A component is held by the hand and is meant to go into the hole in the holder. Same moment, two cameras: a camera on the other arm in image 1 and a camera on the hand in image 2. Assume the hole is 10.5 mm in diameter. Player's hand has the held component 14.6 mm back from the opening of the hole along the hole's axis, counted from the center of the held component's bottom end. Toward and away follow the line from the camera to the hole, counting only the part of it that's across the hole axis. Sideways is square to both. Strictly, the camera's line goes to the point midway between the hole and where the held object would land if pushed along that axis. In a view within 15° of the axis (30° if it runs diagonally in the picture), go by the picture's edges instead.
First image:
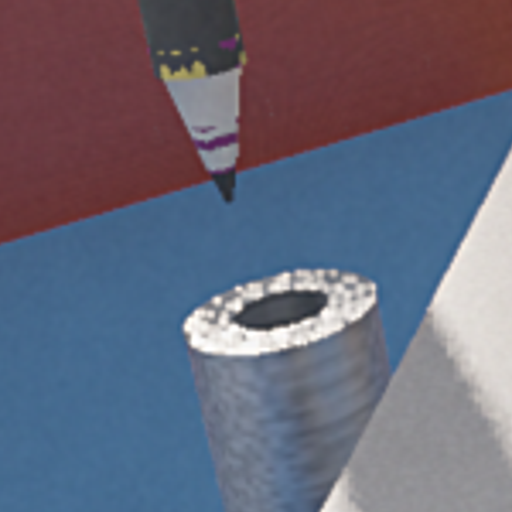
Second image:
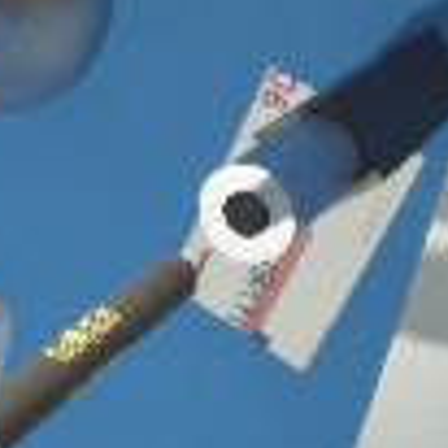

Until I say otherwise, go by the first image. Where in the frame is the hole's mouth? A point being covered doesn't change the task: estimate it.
(281, 309)

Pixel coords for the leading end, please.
(229, 201)

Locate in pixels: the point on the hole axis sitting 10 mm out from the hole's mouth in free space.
(264, 226)

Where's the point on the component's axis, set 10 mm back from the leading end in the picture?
(210, 112)

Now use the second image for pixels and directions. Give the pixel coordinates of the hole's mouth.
(246, 214)

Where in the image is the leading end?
(208, 252)

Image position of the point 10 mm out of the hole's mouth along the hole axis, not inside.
(227, 229)

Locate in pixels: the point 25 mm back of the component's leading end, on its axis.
(153, 295)

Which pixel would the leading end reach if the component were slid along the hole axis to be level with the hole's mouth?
(236, 229)

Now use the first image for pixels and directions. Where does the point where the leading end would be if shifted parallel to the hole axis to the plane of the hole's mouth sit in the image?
(255, 326)

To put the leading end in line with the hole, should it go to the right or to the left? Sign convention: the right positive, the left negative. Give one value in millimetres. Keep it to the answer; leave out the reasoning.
3.0

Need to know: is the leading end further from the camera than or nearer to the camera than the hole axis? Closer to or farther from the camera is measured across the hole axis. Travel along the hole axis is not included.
Nearer

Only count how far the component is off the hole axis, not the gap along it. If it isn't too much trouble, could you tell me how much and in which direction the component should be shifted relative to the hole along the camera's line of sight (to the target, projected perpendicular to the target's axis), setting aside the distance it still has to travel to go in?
3.0 mm away from the camera

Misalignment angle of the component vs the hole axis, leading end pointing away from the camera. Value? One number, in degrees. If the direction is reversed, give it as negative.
0
